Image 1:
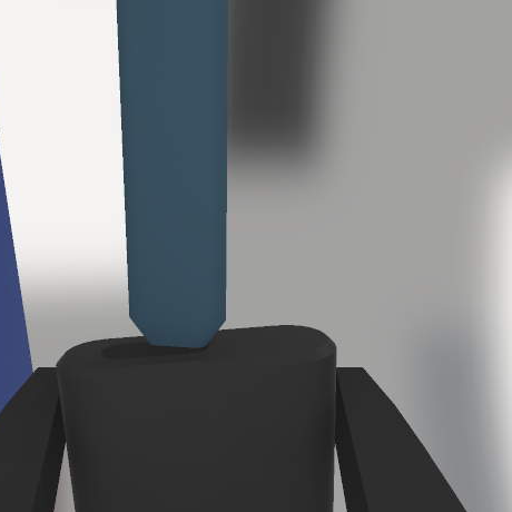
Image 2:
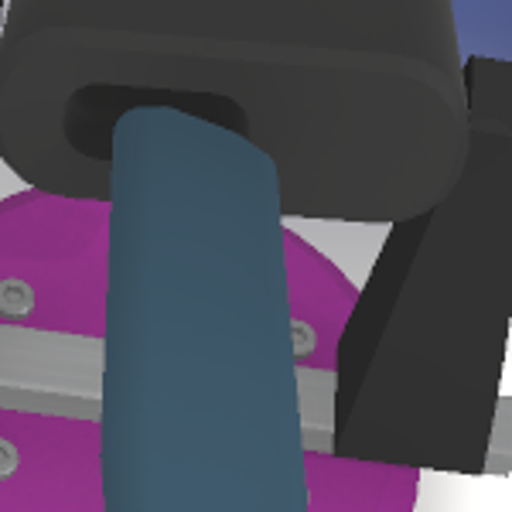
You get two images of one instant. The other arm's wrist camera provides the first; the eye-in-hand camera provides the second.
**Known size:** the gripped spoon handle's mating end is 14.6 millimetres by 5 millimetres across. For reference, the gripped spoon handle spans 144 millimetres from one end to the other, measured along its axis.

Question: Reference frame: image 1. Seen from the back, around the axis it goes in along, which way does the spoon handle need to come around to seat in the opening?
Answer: Counterclockwise
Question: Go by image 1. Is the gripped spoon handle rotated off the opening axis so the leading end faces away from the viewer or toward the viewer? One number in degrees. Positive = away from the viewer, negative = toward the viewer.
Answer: -1
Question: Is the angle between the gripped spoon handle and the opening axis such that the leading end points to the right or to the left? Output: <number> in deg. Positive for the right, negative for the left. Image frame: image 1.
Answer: -3
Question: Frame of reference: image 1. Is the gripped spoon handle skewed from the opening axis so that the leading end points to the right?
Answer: no
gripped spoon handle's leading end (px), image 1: (177, 343)
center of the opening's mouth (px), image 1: (155, 348)
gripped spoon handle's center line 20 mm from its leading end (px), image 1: (175, 208)
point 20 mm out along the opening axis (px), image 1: (144, 213)
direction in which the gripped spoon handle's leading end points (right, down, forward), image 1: [0.01, 0.95, 0.30]
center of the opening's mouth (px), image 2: (156, 126)
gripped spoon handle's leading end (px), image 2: (195, 135)
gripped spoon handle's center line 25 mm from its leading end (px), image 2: (199, 280)
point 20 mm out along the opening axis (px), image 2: (143, 240)
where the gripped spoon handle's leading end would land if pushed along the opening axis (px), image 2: (195, 132)
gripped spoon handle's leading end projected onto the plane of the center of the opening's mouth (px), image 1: (178, 346)
